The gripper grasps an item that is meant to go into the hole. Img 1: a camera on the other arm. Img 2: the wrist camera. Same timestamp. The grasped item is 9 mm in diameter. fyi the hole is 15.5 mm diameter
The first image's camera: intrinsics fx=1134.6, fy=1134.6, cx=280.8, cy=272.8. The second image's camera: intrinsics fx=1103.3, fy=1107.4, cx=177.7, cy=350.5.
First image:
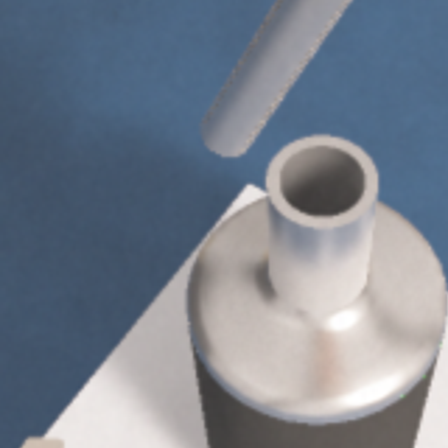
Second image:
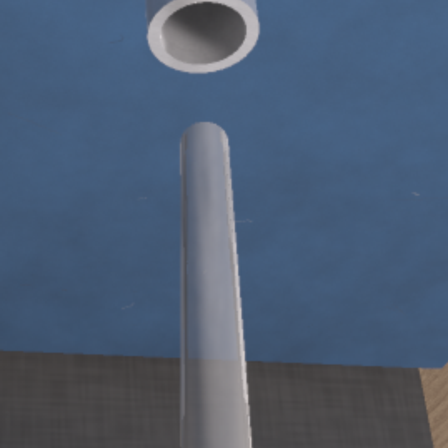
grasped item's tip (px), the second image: [204, 143]
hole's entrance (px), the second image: [203, 34]

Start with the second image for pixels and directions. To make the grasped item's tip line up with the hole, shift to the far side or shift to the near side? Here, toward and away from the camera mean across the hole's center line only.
near side

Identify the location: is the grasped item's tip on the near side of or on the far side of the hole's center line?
far side
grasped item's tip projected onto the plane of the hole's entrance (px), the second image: [199, 98]
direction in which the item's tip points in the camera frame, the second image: [0.00, -0.61, 0.79]

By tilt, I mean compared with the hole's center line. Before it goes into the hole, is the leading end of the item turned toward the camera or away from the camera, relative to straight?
away

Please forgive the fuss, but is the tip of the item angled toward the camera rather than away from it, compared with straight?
No
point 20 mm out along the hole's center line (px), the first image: [325, 110]
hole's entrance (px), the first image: [322, 180]
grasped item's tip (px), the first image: [224, 135]
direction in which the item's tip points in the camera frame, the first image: [-0.42, 0.48, 0.78]
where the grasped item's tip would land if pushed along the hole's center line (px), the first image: [227, 172]
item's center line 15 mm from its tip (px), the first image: [259, 81]

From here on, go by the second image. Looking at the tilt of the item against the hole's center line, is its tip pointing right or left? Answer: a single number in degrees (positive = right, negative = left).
1

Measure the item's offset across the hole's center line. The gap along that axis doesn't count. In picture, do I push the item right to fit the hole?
Yes

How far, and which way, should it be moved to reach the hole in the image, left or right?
1.9 mm right
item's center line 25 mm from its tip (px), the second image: [206, 212]

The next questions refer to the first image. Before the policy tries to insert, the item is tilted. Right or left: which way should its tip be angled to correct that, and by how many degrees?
Right, 25 degrees

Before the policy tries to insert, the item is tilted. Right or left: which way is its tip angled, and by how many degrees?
Left, 25 degrees
